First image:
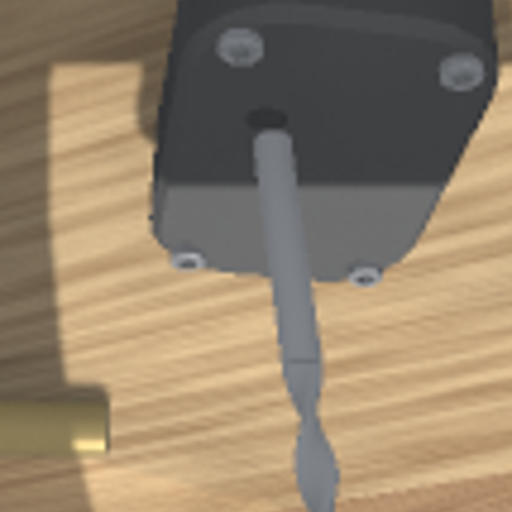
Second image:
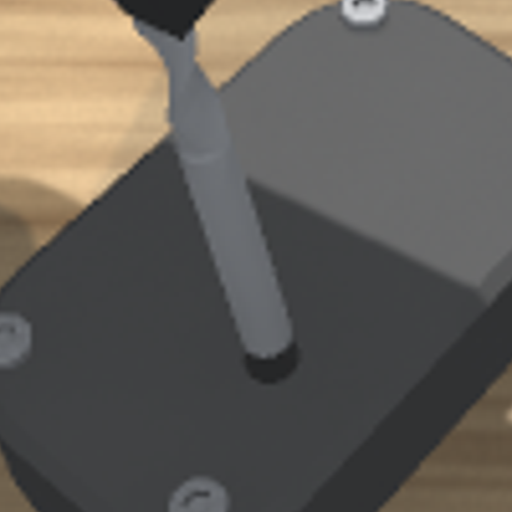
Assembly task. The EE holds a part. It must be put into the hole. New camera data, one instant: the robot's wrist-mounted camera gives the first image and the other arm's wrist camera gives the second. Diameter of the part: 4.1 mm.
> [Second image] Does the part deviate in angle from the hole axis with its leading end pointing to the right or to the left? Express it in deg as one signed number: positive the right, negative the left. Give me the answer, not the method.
3

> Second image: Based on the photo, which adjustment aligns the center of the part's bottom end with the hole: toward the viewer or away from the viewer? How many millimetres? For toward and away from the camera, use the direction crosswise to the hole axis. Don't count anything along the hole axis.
Toward, 0.8 mm

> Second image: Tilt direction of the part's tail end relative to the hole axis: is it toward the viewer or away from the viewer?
Away

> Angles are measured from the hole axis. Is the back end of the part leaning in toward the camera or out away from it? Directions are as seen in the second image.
away
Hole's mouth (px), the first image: [266, 120]
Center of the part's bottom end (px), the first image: [271, 137]
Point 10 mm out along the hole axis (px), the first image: [265, 199]
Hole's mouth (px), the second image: [271, 358]
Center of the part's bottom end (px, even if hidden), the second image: [268, 338]
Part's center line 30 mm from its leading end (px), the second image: [190, 102]
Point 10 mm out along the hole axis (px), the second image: [258, 298]
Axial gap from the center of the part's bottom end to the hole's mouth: 1.9 mm
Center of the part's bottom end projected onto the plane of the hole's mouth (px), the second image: [270, 349]
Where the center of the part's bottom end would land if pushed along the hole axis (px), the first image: [271, 123]
